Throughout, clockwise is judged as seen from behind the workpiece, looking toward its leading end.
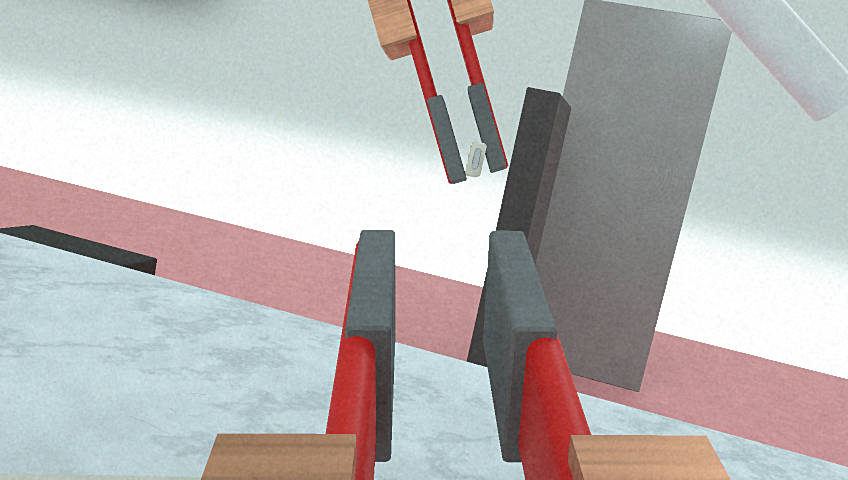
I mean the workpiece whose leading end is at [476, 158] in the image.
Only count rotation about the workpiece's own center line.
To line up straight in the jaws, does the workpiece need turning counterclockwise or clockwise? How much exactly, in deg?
Clockwise, 28°
